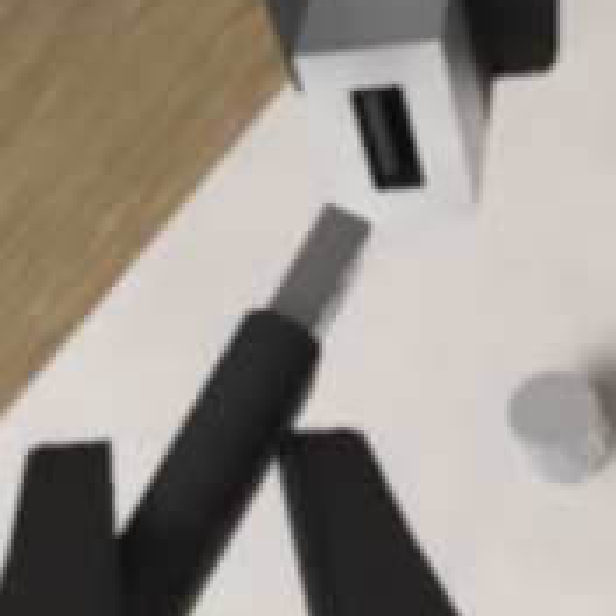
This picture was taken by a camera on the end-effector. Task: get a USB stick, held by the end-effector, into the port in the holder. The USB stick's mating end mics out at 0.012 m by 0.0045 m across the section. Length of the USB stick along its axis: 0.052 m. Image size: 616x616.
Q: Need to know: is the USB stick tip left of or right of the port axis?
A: left
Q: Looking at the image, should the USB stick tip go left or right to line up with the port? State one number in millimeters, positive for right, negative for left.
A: 2.2
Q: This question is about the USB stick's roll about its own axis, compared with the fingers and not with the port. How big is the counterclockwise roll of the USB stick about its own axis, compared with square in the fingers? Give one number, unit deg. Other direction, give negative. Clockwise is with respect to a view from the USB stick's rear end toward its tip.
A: 1
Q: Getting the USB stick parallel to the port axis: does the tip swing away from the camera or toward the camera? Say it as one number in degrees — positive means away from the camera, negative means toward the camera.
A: 22
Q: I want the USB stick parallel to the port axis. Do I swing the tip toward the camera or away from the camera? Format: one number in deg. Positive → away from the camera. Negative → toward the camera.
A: 22
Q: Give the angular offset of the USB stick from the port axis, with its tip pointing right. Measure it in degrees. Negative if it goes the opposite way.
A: 16
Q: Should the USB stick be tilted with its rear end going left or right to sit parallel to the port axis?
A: right
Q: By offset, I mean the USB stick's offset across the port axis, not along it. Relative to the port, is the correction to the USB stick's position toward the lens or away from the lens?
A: Away from the lens
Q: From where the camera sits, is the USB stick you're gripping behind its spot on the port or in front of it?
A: In front
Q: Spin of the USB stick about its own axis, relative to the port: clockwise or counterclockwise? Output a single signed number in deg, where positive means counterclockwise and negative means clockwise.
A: -25
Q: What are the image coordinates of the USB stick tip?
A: [343, 238]
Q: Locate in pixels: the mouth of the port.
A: [387, 139]
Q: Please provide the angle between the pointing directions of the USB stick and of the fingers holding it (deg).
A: 50°
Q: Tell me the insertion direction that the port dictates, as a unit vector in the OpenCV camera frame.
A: [0.23, -0.70, 0.68]
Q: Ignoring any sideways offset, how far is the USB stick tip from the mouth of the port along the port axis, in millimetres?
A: 16.0 mm
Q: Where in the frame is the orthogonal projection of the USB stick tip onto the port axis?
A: [366, 253]
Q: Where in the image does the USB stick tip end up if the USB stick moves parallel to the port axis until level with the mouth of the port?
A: [366, 126]
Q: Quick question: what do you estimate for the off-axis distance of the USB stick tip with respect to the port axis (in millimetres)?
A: 2.5 mm
